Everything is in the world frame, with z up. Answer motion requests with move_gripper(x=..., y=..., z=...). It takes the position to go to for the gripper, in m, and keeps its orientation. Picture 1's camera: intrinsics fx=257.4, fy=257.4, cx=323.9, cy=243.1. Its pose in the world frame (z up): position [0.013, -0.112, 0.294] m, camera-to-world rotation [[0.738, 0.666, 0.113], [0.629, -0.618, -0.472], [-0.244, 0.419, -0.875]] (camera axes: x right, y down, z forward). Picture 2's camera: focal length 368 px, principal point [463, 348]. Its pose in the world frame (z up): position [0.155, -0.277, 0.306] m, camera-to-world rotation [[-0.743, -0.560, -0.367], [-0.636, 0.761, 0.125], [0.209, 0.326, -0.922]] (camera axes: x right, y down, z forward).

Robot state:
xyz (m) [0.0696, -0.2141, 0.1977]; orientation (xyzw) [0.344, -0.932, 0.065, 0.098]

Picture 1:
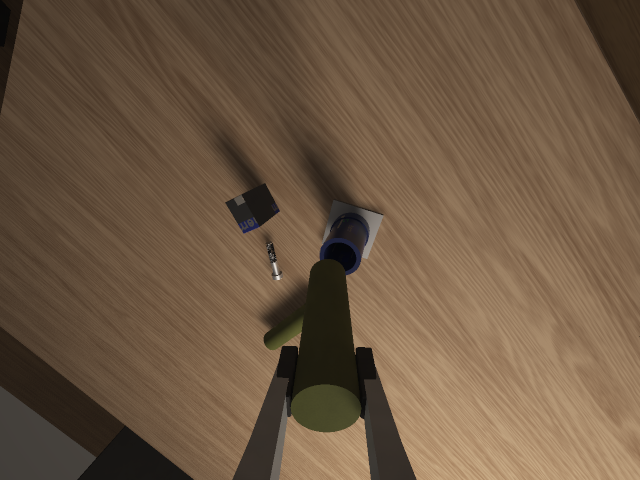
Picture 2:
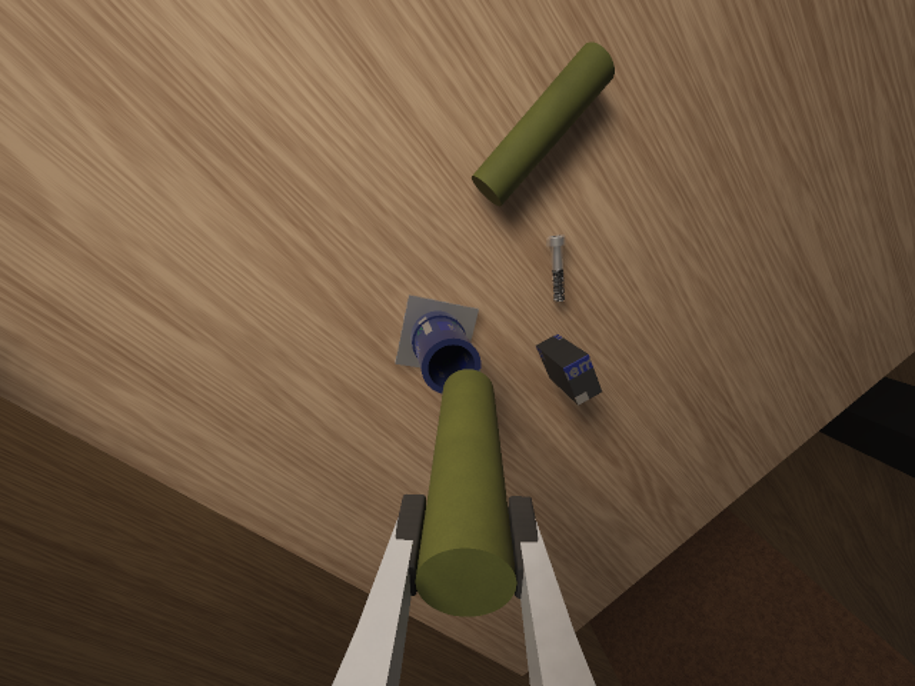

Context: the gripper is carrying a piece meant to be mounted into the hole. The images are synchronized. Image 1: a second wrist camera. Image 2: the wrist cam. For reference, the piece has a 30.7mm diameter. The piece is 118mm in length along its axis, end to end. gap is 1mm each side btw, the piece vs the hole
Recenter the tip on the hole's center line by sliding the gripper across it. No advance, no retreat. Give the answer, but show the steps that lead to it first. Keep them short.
Now at [0.0696, -0.2141, 0.1977]
Move by [0.0038, 0.0009, 0.0000]
x: 0.0696 + 0.0038 = 0.0734
y: -0.2141 + 0.0009 = -0.2132
z: 0.1977 + 0.0000 = 0.1977
=> move_gripper(x=0.0734, y=-0.2132, z=0.1977)
